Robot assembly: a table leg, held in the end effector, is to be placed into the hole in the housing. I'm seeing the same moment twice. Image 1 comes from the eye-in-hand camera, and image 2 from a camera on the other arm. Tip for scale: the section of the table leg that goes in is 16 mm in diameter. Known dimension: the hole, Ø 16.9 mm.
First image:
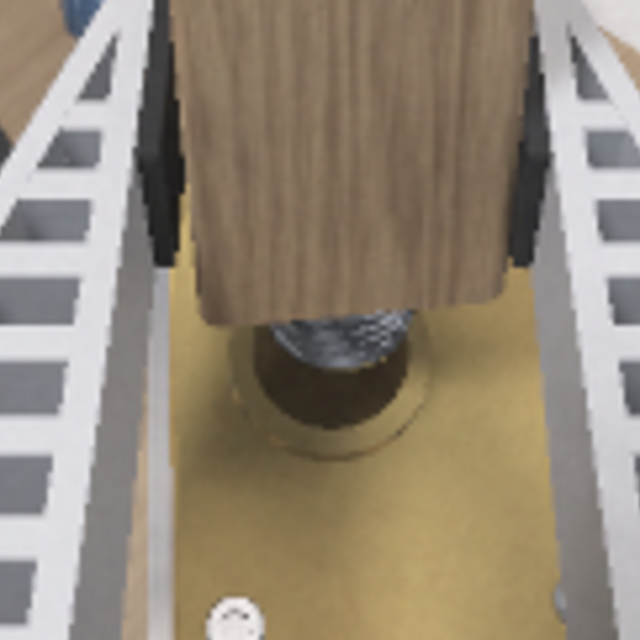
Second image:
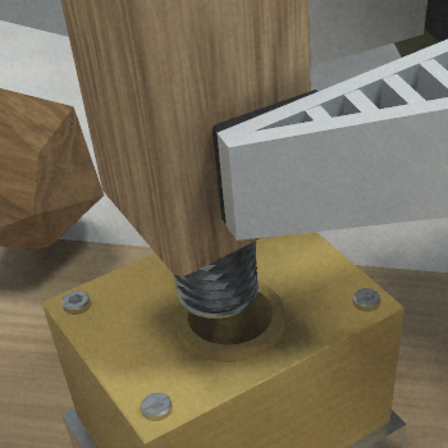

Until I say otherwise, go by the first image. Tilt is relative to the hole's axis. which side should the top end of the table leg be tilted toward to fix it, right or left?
right
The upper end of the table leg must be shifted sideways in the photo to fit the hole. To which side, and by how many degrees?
Right, 5°
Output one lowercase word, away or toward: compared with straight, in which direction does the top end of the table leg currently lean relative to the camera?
away
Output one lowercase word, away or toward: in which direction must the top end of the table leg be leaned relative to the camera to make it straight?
toward
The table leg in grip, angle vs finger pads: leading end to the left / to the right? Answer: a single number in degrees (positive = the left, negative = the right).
0
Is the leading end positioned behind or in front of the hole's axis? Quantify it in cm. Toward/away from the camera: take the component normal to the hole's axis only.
0.2 cm behind
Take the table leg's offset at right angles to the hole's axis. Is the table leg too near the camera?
No
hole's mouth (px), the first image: [330, 348]
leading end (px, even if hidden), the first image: [340, 300]
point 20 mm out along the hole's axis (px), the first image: [347, 261]
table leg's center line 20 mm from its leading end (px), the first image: [340, 196]
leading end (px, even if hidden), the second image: [217, 288]
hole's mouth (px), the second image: [230, 314]
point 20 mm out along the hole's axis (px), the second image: [223, 233]
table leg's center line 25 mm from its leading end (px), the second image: [205, 187]
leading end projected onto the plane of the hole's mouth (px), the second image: [220, 316]
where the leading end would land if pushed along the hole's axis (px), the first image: [334, 330]
